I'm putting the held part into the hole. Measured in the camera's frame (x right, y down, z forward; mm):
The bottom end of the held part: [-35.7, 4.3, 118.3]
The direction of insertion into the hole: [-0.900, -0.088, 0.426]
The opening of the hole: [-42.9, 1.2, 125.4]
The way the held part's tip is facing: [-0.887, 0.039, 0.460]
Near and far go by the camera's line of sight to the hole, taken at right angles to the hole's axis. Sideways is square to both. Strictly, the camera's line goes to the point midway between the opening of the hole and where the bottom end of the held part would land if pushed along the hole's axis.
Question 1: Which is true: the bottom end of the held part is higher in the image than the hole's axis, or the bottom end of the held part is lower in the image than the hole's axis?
lower
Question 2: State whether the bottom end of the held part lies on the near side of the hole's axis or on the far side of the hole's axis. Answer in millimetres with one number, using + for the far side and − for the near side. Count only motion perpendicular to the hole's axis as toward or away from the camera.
-3.1
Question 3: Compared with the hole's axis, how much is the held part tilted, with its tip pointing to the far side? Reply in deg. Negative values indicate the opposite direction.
3
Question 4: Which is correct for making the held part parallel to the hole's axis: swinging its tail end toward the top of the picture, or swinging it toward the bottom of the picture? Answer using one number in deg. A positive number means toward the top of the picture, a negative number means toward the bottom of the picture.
-7
